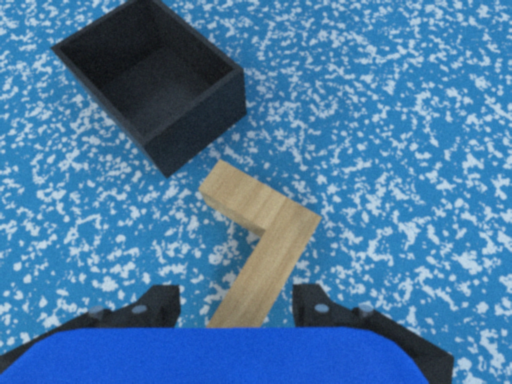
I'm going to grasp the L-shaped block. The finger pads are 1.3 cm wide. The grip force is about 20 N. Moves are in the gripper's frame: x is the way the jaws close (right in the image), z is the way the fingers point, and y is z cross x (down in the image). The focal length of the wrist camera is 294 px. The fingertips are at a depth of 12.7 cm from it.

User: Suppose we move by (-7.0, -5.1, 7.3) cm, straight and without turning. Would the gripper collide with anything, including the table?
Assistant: Yes.

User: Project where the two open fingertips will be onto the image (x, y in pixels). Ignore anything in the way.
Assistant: (98, 167) and (172, 166)

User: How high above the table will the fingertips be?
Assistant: 1.3 cm

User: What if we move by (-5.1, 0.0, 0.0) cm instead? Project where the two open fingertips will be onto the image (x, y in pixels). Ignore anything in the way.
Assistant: (64, 299) and (174, 298)

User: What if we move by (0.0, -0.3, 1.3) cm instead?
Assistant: (187, 278) and (288, 277)
